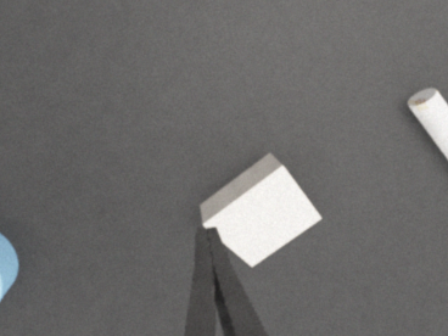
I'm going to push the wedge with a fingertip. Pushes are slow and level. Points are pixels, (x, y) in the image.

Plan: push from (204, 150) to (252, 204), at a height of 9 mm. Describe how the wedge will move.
It slides along with almost no turn.
